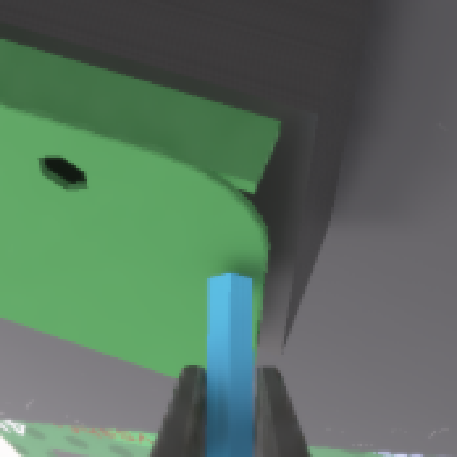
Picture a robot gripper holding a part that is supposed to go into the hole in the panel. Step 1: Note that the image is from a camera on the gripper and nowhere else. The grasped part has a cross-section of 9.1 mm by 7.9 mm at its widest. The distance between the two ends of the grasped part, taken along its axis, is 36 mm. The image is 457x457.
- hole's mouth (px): (63, 173)
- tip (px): (230, 284)
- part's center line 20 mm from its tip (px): (230, 385)
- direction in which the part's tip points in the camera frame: [0.01, -0.85, 0.53]
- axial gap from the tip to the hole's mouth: 2.7 mm
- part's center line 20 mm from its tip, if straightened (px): (191, 377)
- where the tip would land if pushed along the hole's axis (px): (235, 272)
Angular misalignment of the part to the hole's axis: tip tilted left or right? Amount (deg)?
19 deg left
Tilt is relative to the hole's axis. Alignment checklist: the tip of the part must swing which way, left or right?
right
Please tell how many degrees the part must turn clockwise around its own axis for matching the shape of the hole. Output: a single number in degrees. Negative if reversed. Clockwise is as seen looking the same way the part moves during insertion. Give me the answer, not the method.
+1
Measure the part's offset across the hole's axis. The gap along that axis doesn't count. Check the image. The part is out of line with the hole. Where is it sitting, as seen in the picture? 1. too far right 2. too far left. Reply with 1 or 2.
1
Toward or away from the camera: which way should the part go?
Toward the camera
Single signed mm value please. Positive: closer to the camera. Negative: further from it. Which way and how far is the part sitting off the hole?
-5.5
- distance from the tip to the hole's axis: 36.6 mm
